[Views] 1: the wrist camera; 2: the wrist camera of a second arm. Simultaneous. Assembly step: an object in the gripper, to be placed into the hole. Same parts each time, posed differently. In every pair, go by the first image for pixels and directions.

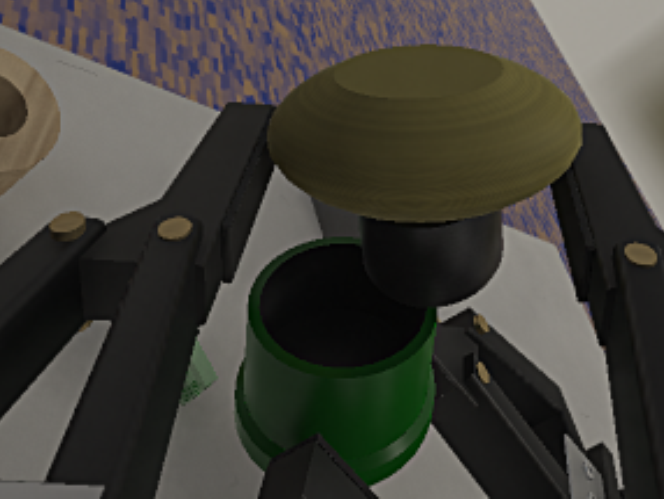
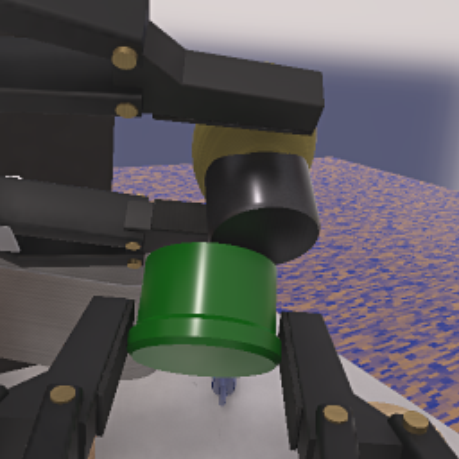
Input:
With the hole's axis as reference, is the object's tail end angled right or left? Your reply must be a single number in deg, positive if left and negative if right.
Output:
10
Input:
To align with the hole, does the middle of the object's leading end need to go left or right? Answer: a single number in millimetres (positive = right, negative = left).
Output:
-16
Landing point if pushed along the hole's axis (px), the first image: (431, 264)

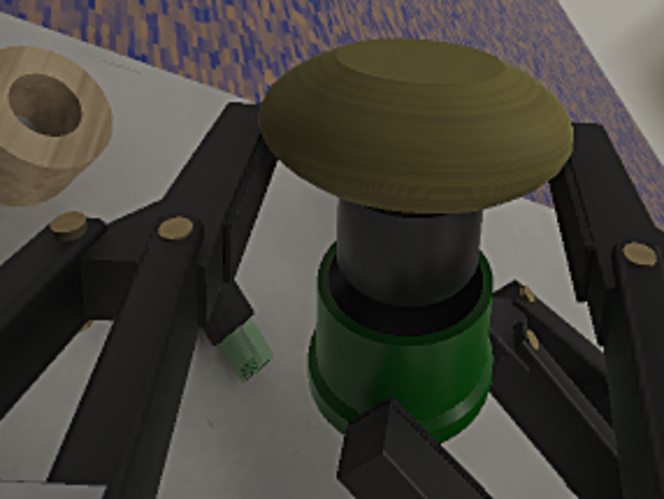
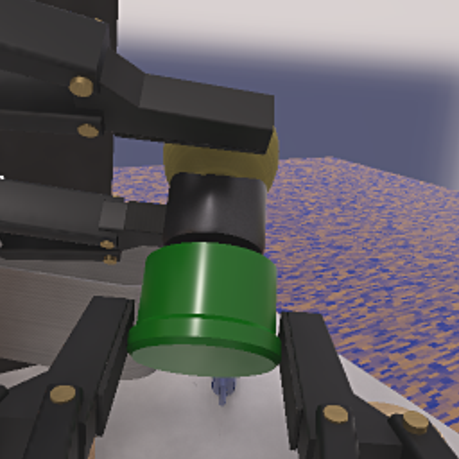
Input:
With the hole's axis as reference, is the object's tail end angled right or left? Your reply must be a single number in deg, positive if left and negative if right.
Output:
0
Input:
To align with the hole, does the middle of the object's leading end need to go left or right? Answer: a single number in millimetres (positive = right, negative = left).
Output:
0
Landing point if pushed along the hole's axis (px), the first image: (406, 274)

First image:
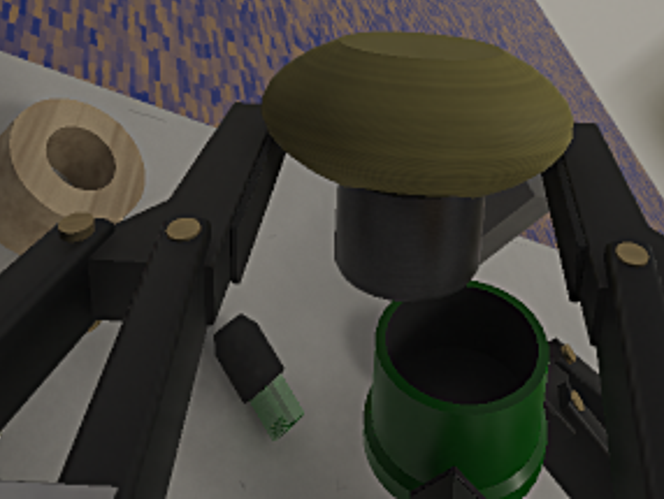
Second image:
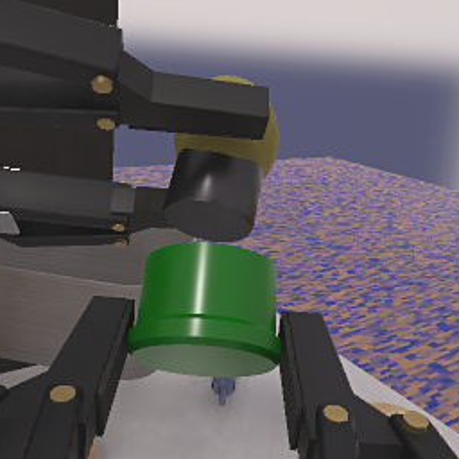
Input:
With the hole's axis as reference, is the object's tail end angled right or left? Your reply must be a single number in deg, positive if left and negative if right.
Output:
0
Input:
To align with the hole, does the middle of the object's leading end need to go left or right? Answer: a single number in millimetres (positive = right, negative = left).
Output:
12
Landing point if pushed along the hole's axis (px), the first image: (401, 342)

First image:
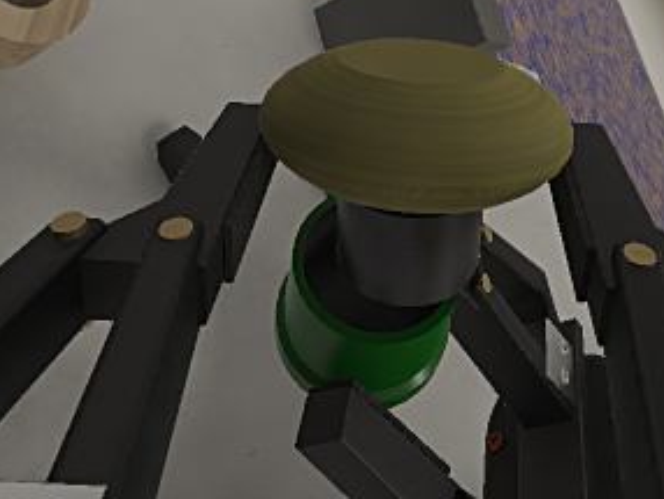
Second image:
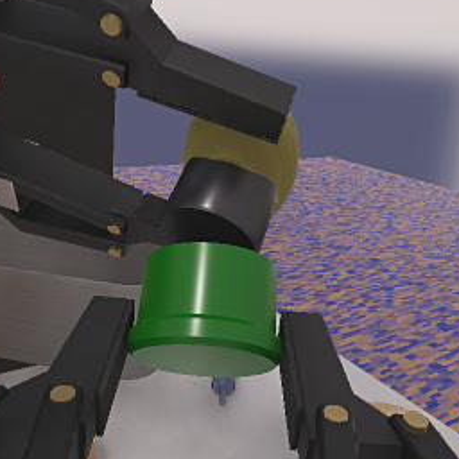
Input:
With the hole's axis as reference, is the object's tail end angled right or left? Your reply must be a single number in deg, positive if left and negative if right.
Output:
11
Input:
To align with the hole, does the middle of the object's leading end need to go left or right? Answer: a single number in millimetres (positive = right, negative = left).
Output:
-5
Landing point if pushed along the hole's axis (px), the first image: (402, 271)

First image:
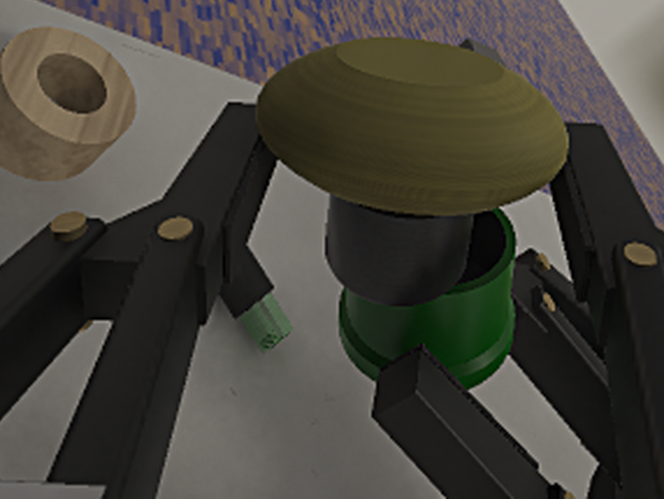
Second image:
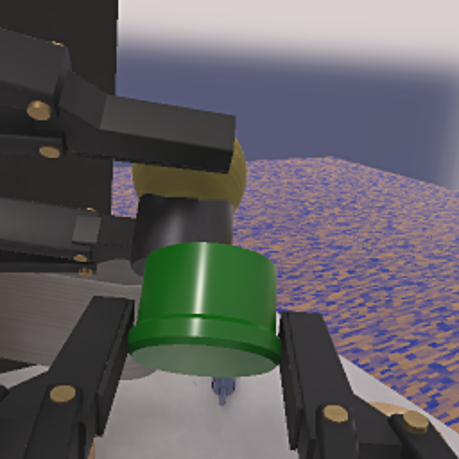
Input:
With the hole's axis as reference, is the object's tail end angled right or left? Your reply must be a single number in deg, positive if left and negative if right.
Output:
-3
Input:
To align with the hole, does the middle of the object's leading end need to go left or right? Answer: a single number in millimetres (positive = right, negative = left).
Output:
7
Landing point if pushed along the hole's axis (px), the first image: (395, 257)
